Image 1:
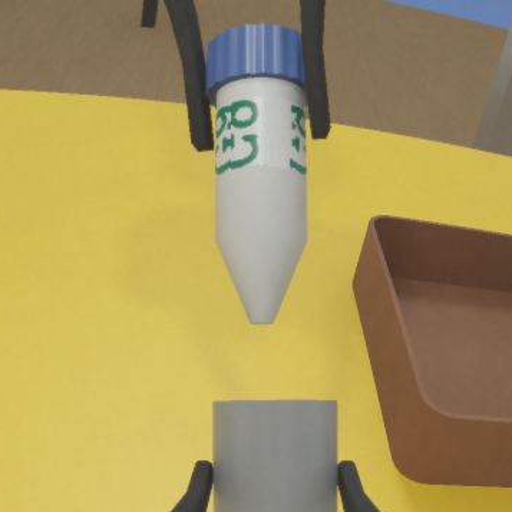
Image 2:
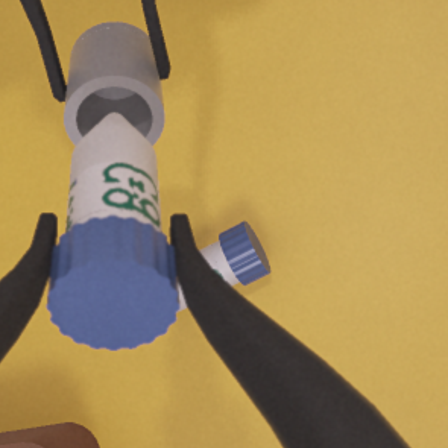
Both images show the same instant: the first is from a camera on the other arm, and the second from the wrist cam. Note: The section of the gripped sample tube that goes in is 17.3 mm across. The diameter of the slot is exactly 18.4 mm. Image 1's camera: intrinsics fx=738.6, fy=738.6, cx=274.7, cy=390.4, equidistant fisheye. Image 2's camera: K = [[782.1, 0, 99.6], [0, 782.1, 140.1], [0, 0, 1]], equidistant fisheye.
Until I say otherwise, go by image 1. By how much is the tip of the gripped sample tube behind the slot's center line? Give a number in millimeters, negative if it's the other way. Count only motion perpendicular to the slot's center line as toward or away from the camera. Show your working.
Image 1: tip at [261, 323], slot at [274, 401]
Image 2: tip at [114, 121], slot at [114, 119]
Let g be the gap along the axis, d the offset away from image 1's camera, and s the offset to the right in image 1
s ≈ -2.3 mm
In image 1 it looks 14.3 mm out along the axis: 1.0 g - 0.02 d = 14.3
In image 2 it looks 0.3 mm out along the axis: 0.54 g + 0.81 d + 0.22 s = 0.3
Solving: g = 14.1 mm, d = -8.4 mm
=> -8.4
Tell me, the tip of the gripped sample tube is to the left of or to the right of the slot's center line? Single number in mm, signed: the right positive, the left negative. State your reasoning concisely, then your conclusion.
Tip at [261, 323], slot at [274, 401]
Gap along the axis ≈ 14.1 mm
Pushed straight in, it lands at [262, 400]
Its miss has a component of 12.4 px to the left
Scale that way ≈ 5.31 px/mm
Offset = 12.4 / 5.31 = 2.3 mm
=> -2.3
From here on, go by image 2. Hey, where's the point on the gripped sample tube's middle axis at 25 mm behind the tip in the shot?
[113, 191]
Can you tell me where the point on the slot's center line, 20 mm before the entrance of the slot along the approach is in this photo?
[114, 169]
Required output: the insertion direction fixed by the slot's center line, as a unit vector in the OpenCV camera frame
[0.02, -0.56, 0.83]
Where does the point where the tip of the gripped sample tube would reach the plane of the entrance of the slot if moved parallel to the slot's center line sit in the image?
[114, 88]
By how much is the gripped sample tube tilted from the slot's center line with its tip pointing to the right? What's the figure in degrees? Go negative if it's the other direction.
0
